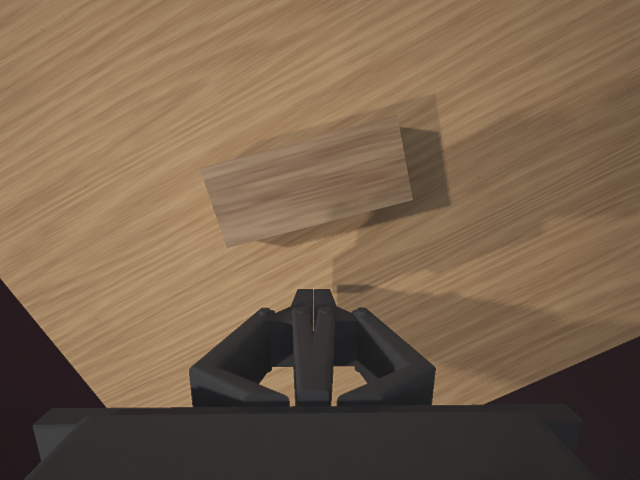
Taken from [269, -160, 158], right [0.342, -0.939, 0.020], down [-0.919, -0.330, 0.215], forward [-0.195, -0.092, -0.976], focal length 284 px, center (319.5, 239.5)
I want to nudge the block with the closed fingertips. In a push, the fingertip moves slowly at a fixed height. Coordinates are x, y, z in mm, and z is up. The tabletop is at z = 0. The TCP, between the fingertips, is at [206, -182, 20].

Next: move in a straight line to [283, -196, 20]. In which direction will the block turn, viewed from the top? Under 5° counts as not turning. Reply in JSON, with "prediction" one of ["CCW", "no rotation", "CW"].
{"prediction": "CCW"}

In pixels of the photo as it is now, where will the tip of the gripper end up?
[394, 175]

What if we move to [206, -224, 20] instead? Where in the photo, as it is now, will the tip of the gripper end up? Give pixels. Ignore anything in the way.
[386, 331]
